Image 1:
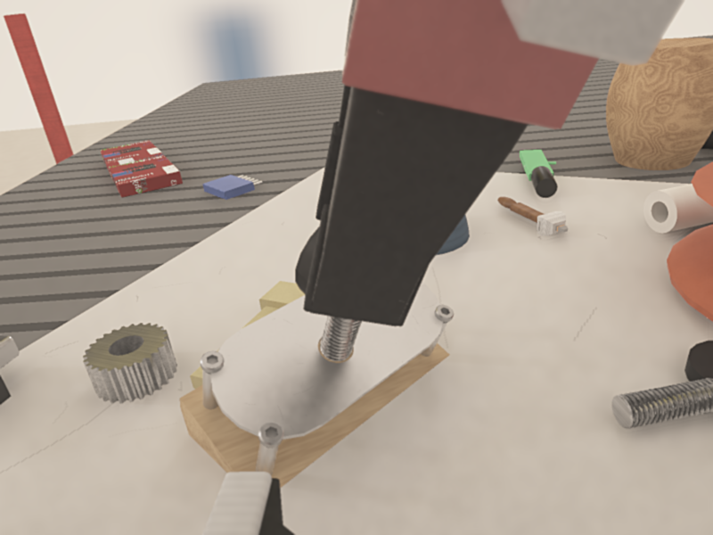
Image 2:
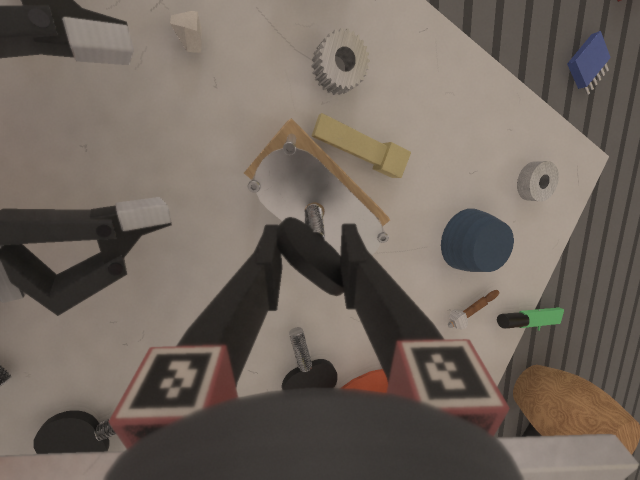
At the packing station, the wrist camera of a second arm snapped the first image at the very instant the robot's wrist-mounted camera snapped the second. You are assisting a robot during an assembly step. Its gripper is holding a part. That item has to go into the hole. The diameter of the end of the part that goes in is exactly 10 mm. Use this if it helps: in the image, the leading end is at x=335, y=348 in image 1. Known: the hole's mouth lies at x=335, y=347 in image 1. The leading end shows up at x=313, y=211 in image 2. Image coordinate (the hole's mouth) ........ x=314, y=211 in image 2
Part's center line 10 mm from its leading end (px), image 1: x=341, y=328
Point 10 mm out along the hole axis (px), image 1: x=342, y=327
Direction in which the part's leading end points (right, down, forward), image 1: [-0.20, 0.69, 0.69]
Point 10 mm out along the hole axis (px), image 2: x=314, y=220
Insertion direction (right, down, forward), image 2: [-0.03, -0.51, 0.86]
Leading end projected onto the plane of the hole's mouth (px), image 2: x=313, y=211
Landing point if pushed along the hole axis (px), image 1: x=335, y=348
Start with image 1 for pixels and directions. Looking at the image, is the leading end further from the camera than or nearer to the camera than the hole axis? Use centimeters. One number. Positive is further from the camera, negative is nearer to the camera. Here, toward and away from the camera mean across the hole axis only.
-0.06
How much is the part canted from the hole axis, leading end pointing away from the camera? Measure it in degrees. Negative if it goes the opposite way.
0.0
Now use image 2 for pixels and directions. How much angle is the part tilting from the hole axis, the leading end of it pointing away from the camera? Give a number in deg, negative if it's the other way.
0.0
